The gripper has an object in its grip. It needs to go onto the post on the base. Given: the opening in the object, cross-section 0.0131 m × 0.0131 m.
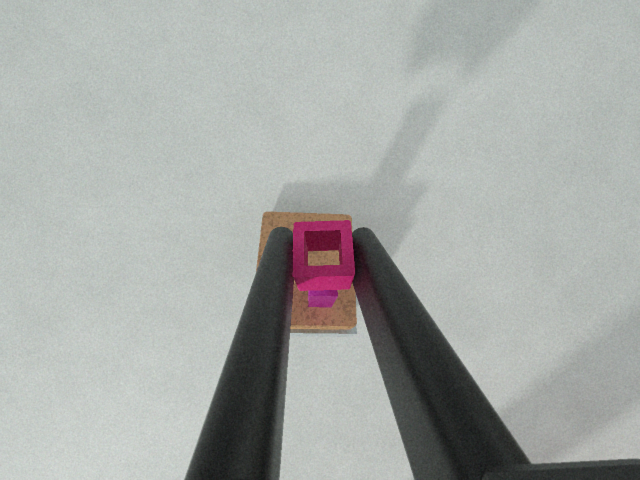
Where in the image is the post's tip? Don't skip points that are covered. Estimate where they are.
[323, 282]
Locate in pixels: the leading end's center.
[323, 265]
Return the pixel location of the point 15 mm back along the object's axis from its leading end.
[323, 251]
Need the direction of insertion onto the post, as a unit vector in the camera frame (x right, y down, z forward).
[-0.06, 0.41, 0.91]
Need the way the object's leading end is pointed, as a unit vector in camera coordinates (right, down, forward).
[0.03, 0.42, 0.91]
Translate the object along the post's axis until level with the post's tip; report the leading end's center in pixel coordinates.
[322, 272]
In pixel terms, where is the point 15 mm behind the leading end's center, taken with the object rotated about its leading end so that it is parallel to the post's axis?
[326, 252]
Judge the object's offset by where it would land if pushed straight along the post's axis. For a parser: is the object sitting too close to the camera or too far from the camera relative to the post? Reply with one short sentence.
It is too far from the camera.
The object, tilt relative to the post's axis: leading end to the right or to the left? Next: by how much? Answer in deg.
Right, 5 deg
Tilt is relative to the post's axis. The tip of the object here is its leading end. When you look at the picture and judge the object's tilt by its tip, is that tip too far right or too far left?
The tip is too far right.
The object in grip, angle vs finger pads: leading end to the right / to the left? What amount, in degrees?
Right, 5 deg
